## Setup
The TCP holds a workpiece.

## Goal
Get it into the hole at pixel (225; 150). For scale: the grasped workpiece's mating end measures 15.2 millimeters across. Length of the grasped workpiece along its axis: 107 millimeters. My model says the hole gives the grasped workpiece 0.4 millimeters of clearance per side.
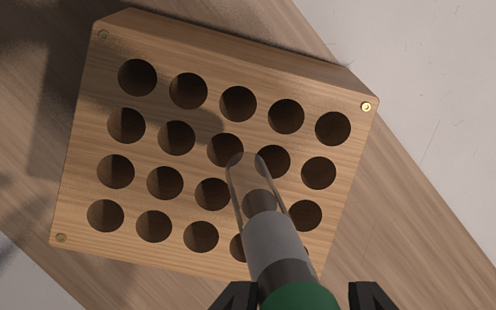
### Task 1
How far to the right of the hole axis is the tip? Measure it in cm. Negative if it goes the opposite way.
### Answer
0.83
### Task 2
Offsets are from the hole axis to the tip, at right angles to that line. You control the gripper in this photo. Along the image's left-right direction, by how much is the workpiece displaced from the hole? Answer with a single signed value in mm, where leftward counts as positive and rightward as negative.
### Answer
-8.3 mm
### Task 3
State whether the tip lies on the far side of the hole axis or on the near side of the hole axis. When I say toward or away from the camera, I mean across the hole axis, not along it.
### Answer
near side
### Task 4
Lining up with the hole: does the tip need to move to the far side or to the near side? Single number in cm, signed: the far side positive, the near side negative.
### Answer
0.51
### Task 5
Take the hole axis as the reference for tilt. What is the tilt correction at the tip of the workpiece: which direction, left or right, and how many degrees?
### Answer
Right, 7°
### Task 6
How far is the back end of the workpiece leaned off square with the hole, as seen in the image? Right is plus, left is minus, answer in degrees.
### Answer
7°
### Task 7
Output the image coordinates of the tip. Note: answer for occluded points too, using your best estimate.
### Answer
(245, 170)
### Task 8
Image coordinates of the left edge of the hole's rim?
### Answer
(206, 149)
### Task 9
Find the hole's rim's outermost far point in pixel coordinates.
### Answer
(224, 167)
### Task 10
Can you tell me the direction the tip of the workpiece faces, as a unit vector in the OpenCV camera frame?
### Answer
[-0.21, -0.26, 0.94]
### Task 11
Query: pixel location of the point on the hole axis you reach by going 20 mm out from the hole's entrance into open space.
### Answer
(223, 166)
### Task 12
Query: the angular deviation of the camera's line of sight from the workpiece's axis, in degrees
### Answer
22 deg
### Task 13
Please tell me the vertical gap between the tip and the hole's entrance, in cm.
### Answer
3.74 cm
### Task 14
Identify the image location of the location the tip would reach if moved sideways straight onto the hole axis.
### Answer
(222, 182)
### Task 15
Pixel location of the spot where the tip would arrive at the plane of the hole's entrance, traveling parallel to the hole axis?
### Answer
(244, 139)
